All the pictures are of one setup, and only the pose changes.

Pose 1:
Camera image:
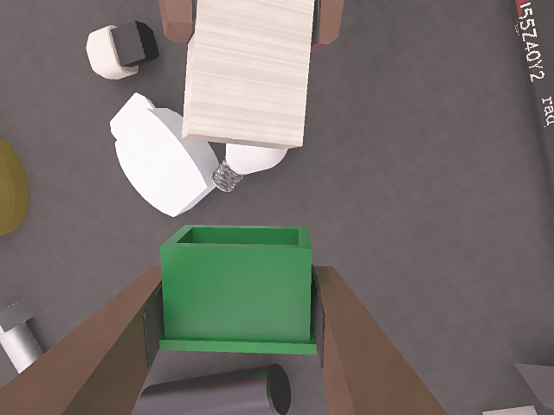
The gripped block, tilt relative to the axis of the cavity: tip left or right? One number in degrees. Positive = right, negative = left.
-5

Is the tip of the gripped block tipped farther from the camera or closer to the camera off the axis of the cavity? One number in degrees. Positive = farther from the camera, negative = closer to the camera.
-7

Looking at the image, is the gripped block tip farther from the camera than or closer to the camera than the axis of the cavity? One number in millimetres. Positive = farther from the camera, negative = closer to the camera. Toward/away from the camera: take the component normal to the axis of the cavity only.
+5.6

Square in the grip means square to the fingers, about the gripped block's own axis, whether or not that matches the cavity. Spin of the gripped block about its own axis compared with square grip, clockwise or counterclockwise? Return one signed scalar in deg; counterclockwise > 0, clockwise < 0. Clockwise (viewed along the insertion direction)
0

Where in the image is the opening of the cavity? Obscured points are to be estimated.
[241, 235]

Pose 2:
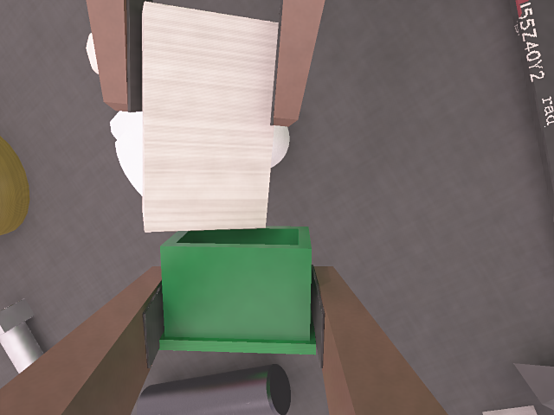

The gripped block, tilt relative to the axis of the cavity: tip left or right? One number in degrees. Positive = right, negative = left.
-4

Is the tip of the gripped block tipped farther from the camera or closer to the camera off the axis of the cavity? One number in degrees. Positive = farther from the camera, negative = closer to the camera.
+5

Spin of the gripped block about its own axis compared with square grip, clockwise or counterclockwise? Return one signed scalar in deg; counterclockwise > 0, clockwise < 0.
+23

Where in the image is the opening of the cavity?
[241, 235]

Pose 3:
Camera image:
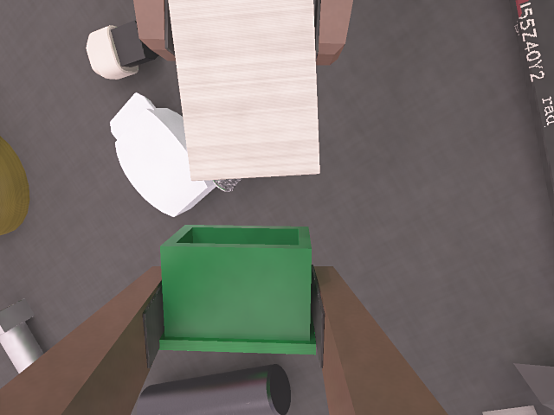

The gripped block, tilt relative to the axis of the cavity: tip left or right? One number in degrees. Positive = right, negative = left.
+4

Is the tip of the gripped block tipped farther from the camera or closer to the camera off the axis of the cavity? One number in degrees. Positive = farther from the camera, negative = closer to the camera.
+4

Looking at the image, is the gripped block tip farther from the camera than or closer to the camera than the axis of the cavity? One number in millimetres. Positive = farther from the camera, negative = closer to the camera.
-5.1

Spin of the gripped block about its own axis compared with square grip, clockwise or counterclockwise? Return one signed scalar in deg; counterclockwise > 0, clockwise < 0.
0

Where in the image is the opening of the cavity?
[241, 235]

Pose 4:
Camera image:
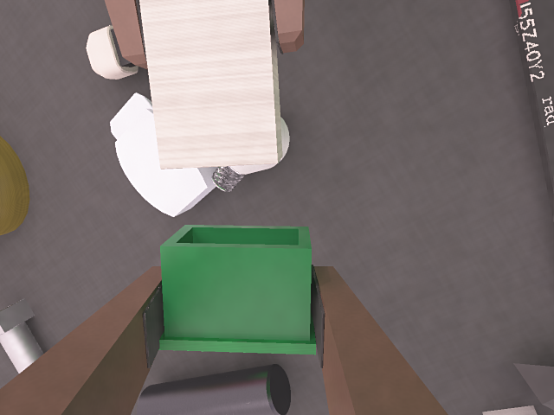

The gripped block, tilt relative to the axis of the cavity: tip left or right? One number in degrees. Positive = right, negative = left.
+4

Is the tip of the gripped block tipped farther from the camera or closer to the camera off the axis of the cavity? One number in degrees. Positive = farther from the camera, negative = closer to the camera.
+1

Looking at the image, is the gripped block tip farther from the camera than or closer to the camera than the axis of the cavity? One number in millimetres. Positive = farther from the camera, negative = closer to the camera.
+3.2

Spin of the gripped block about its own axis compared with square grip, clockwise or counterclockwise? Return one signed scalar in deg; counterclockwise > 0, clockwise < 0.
0

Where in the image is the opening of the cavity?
[241, 235]

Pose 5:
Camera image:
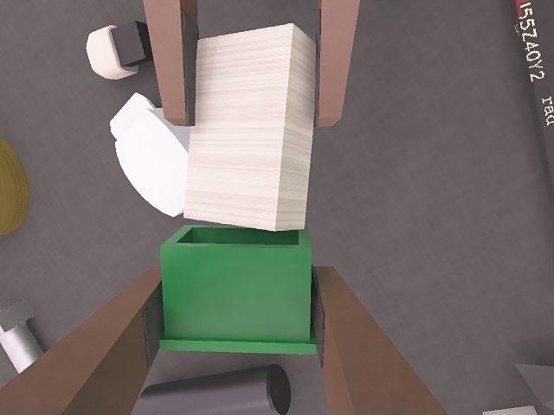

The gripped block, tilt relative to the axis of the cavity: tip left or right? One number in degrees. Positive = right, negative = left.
-6

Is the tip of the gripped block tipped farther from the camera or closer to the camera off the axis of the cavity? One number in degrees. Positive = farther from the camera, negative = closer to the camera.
-9

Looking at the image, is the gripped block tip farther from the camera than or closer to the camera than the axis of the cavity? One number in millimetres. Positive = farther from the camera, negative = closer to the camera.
+2.3

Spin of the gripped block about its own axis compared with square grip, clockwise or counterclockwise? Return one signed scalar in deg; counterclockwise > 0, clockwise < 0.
-29

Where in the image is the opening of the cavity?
[241, 235]

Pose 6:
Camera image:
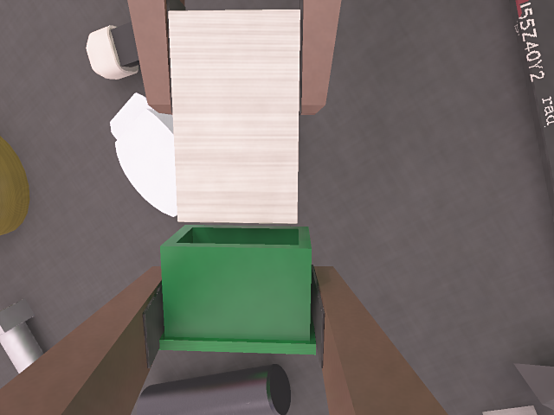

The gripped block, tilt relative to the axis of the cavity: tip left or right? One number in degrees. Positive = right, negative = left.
0

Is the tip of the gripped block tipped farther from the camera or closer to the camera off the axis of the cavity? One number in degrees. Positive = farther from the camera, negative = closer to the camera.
0

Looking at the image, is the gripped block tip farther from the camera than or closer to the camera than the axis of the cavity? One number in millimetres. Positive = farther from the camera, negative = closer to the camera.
0.0

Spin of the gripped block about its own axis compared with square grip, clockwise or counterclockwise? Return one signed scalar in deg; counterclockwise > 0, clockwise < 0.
0

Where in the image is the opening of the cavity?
[241, 235]

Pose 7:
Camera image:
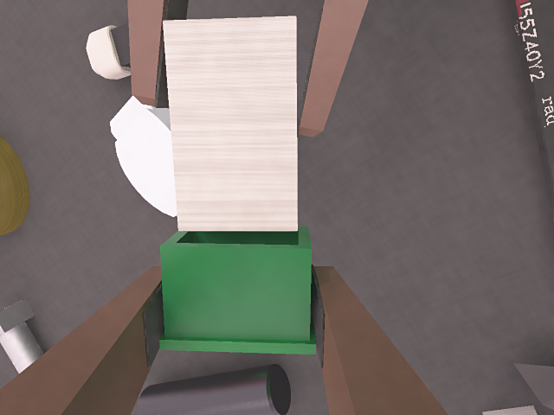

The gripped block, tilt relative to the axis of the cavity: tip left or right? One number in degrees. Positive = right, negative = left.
+1

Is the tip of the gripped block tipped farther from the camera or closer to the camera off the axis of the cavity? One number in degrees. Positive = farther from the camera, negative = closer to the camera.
+2

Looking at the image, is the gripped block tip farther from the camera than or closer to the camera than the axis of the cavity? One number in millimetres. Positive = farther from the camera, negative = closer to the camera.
-0.2

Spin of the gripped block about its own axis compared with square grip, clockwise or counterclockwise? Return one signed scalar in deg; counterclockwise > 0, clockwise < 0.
0

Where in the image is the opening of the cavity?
[241, 235]

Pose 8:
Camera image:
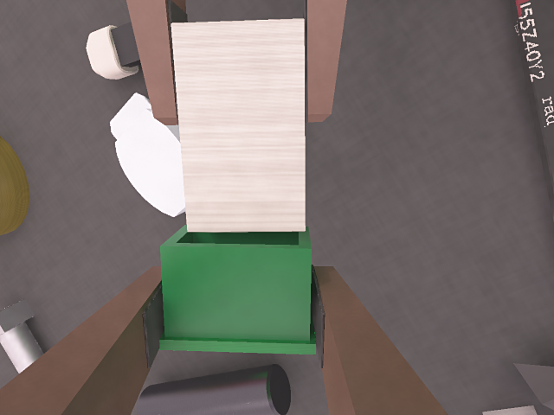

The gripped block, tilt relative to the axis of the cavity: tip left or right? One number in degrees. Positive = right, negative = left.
+2

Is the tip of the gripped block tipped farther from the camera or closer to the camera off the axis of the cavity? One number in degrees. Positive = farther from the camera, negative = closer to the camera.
+3

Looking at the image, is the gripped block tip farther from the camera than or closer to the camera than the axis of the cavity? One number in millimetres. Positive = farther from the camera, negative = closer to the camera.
+0.8

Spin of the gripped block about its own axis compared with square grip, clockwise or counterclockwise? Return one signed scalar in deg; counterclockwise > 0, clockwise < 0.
0

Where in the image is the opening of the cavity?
[241, 235]
